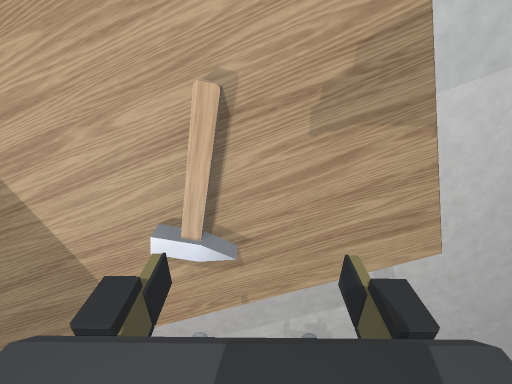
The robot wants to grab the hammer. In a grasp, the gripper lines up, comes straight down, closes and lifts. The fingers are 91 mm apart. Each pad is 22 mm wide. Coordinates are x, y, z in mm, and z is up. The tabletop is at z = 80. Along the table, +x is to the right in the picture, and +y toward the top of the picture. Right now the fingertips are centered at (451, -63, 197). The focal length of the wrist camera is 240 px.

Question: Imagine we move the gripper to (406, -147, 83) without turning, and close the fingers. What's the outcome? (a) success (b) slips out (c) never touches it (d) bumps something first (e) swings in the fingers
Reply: d

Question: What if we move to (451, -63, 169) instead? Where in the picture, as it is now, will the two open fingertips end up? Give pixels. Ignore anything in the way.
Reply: (183, 235) and (327, 236)

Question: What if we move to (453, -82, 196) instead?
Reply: (178, 292) and (337, 293)

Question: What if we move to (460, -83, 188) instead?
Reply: (194, 281) and (346, 283)

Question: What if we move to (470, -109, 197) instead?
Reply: (211, 323) and (358, 324)

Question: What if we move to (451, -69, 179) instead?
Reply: (180, 254) and (330, 255)

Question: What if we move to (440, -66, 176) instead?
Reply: (162, 247) and (310, 248)
